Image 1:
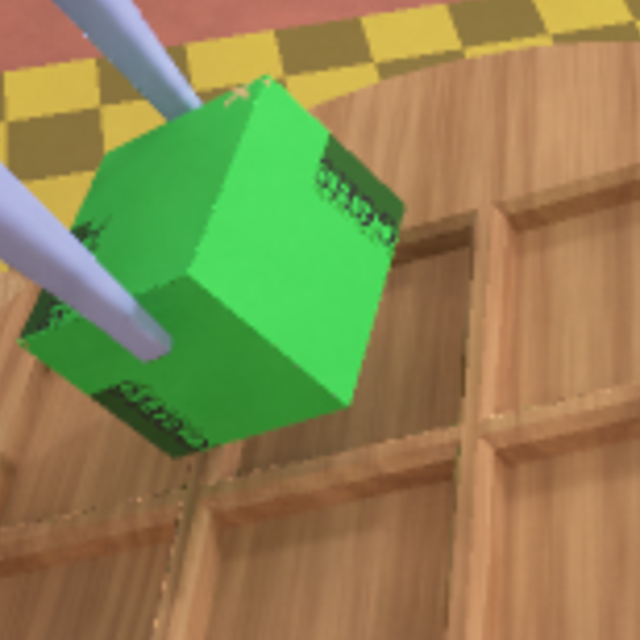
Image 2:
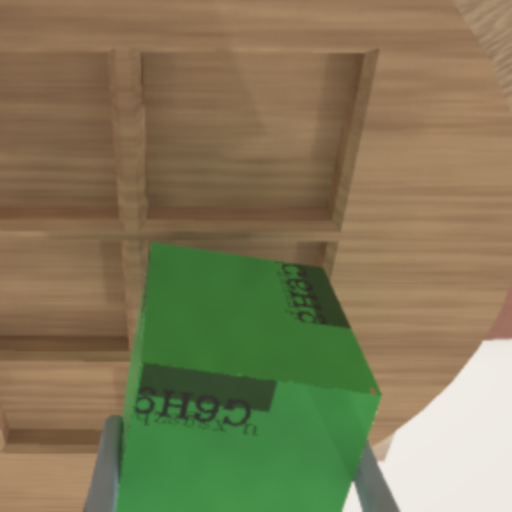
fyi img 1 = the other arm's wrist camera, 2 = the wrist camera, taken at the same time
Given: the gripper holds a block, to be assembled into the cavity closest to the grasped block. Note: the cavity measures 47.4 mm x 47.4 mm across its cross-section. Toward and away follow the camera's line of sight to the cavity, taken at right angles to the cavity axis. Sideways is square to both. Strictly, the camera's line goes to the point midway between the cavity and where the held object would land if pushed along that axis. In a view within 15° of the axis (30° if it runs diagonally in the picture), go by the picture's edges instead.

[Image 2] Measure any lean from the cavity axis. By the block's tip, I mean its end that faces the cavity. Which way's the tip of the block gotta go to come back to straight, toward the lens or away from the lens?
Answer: Toward
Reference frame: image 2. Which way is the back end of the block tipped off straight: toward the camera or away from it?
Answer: The back end is tipped toward the camera.
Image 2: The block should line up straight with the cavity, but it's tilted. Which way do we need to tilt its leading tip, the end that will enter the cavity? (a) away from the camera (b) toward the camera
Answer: b
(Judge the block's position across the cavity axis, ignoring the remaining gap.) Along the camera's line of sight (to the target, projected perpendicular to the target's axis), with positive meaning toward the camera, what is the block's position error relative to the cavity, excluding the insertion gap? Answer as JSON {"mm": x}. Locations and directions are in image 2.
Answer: {"mm": 5.6}
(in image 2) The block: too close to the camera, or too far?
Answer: Too close
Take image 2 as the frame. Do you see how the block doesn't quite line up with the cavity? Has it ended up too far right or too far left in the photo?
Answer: It's ended up too far left.
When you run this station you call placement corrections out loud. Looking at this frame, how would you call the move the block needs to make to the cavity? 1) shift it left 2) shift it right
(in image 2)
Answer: 2
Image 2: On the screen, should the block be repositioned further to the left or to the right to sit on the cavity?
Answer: It should be repositioned further to the right.
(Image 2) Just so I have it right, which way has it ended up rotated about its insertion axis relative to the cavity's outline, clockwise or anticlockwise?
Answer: Clockwise
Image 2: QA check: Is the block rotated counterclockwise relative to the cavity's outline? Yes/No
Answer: No
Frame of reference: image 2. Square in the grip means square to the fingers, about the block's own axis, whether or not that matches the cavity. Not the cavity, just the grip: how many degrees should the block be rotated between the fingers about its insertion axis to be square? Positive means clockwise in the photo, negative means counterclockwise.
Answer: -9°
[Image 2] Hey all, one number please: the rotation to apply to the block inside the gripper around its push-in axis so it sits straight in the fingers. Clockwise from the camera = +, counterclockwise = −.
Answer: -9°
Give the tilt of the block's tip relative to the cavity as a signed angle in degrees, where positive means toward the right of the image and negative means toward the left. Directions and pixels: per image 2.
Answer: -2°
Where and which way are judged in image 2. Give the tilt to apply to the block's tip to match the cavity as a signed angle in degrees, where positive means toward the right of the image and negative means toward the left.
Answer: +2°
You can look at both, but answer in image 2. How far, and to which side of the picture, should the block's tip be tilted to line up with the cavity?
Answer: 2° to the right
